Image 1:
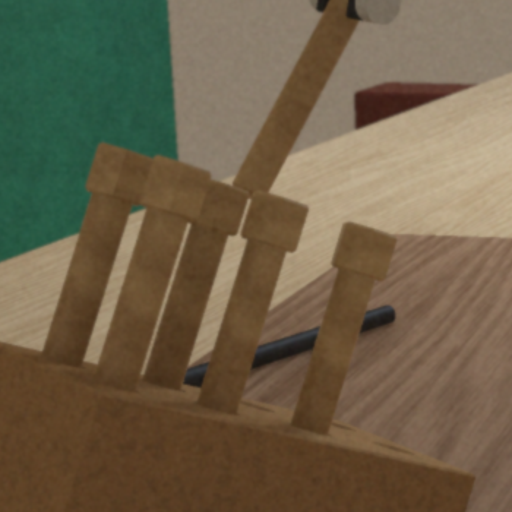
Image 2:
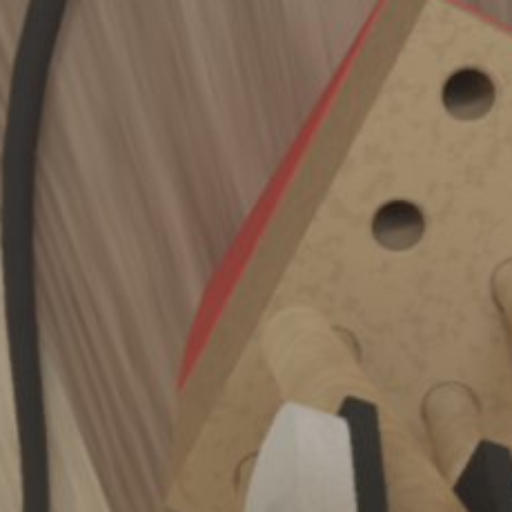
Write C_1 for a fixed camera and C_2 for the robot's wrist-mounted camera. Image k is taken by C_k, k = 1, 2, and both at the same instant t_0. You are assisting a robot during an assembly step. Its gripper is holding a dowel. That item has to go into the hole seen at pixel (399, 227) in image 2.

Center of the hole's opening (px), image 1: (252, 405)
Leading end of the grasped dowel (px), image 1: (246, 195)
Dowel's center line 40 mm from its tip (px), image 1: (338, 22)
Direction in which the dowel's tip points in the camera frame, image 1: [-0.44, 0.89, -0.15]
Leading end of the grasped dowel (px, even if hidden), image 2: (295, 338)
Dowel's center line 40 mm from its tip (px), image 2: (382, 487)
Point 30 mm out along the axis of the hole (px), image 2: (431, 311)
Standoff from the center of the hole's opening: 38.9 mm
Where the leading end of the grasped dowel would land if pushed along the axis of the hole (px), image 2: (287, 222)
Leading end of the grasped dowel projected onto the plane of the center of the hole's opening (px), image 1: (187, 383)
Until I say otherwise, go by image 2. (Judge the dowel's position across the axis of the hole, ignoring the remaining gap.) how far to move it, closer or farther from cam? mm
farther, 4.4 mm
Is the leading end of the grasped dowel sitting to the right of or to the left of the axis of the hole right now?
Left
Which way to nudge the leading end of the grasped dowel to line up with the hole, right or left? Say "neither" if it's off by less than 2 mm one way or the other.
Right
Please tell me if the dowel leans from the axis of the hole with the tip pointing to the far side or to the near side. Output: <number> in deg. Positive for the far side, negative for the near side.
7
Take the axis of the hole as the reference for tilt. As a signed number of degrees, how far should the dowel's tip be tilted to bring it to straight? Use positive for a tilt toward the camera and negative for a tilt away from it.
+7°
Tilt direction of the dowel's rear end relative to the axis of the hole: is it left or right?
Right
